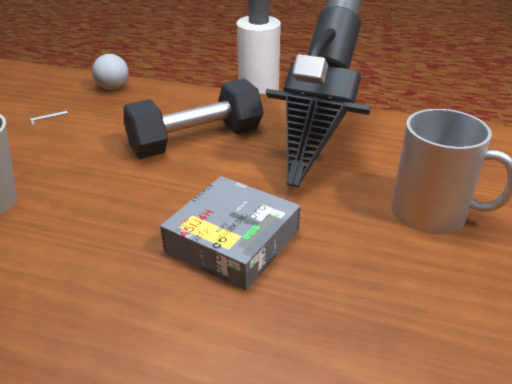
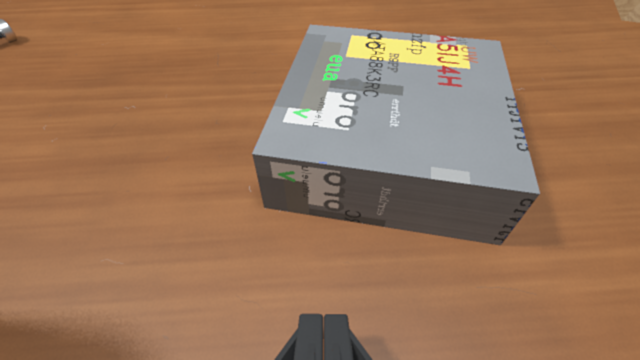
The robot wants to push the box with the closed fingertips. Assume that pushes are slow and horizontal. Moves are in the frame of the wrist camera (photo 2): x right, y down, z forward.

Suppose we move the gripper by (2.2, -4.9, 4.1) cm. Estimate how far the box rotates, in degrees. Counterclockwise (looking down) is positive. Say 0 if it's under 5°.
0

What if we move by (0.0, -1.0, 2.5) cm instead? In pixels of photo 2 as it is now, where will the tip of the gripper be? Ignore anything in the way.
(322, 272)

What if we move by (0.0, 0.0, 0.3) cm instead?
(323, 322)

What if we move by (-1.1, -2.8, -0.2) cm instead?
(288, 236)

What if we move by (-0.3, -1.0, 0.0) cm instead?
(313, 294)
